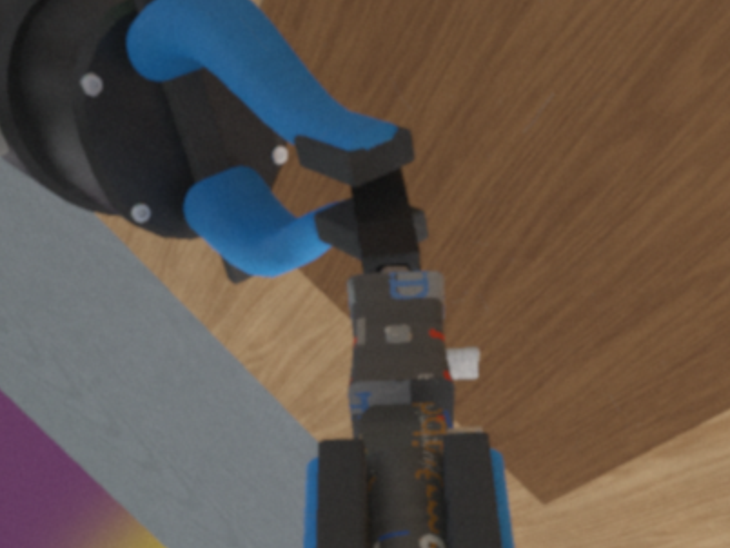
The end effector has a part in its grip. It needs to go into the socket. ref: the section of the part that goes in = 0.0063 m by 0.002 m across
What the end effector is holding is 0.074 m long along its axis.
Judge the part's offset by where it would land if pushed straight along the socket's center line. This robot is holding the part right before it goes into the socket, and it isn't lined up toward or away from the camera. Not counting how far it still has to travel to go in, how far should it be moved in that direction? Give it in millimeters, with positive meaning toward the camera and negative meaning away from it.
-3.4 mm
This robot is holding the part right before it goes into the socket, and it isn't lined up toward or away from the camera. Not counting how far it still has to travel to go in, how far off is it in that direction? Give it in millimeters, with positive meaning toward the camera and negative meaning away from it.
+3.4 mm
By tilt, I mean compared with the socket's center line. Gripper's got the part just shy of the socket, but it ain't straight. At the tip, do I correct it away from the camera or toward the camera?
Away
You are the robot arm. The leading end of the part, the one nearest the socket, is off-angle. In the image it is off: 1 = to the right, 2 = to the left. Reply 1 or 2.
1
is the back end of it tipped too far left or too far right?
left
